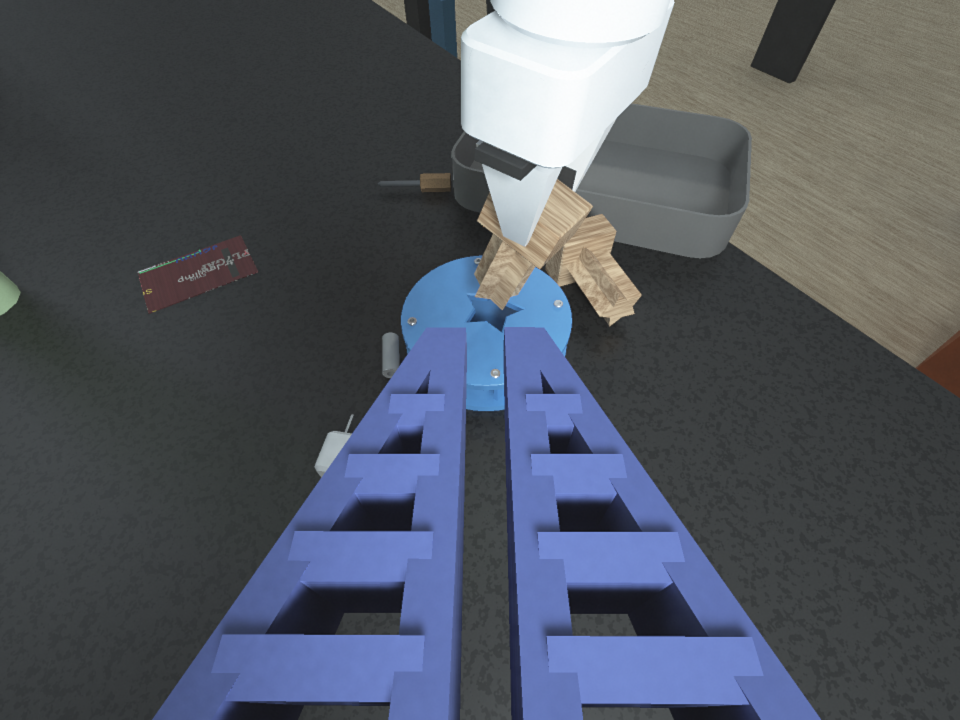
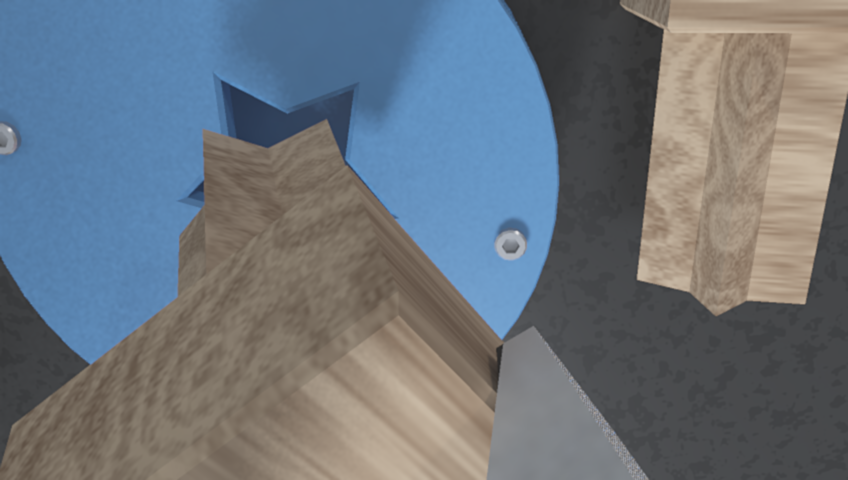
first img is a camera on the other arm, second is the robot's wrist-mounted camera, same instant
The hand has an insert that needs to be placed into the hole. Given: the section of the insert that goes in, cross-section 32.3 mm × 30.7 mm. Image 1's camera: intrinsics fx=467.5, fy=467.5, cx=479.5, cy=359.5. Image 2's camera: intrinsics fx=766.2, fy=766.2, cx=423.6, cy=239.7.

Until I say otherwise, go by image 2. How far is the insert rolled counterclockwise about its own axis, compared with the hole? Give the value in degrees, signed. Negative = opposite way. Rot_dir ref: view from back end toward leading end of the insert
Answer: 3
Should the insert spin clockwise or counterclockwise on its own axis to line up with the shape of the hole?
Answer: clockwise
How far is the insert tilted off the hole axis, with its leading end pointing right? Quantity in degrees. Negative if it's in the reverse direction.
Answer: -18
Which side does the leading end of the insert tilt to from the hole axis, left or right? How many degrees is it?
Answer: left, 18 deg
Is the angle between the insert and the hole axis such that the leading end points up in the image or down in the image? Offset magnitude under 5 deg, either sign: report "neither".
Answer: up
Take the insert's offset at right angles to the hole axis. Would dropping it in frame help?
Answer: Yes
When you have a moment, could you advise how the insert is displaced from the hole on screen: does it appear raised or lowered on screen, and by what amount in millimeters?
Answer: Raised, 0.7 mm
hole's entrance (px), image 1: [492, 307]
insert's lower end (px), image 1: [494, 289]
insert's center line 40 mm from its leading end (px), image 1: [517, 246]
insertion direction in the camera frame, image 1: [0.01, 0.58, 0.82]
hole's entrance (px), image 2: [286, 174]
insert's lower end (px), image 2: [272, 198]
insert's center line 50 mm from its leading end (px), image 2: [309, 388]
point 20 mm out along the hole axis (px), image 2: [259, 209]
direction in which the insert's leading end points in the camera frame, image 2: [-0.25, -0.49, 0.83]
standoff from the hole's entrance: 16.5 mm
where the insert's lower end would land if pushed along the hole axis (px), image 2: [293, 171]
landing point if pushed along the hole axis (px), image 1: [493, 306]
